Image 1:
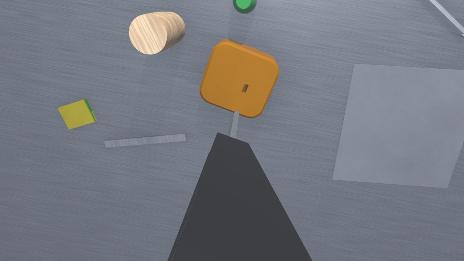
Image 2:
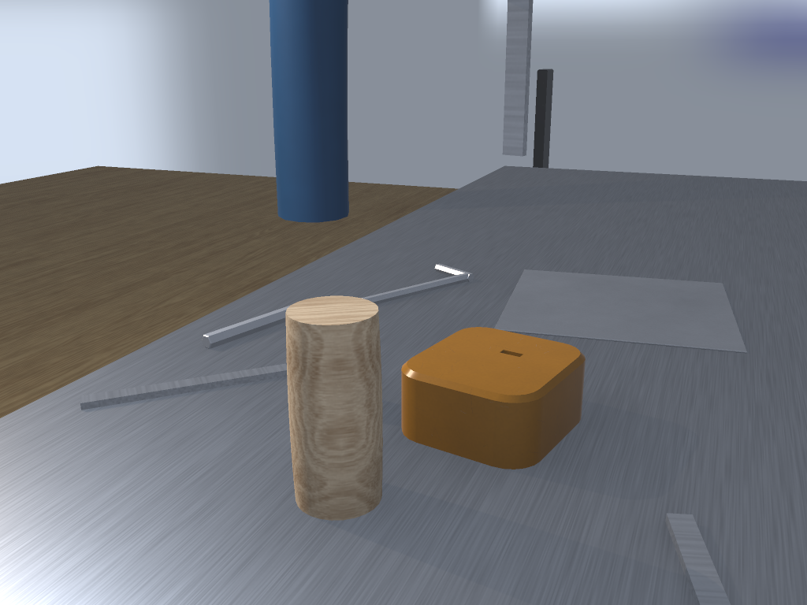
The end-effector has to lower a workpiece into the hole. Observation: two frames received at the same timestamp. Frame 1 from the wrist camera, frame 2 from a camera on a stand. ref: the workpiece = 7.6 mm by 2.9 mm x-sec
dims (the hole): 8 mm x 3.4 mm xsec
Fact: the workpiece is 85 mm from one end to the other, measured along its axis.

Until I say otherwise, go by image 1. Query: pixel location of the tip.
[234, 116]

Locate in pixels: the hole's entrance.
[244, 88]

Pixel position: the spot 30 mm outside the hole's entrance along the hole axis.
[243, 98]

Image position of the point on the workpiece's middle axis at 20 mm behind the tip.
[232, 127]

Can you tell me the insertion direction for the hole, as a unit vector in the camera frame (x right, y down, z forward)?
[0.07, -0.37, 0.92]

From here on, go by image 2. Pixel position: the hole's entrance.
[511, 353]

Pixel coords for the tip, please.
[514, 155]

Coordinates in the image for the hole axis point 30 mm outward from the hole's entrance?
[514, 276]

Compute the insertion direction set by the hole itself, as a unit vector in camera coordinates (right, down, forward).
[0.01, 0.95, 0.31]

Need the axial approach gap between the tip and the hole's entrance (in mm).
74.0

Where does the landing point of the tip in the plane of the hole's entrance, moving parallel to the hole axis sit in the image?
[506, 356]

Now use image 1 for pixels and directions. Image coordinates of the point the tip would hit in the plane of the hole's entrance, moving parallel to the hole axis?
[240, 87]

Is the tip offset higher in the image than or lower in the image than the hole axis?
higher

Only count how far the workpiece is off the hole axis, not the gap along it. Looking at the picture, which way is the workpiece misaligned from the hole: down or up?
Up

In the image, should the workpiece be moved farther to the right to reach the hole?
Yes

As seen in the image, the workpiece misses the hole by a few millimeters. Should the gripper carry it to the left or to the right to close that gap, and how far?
To the right, 4.1 mm

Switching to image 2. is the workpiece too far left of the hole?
yes

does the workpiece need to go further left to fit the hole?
no

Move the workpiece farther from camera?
Yes
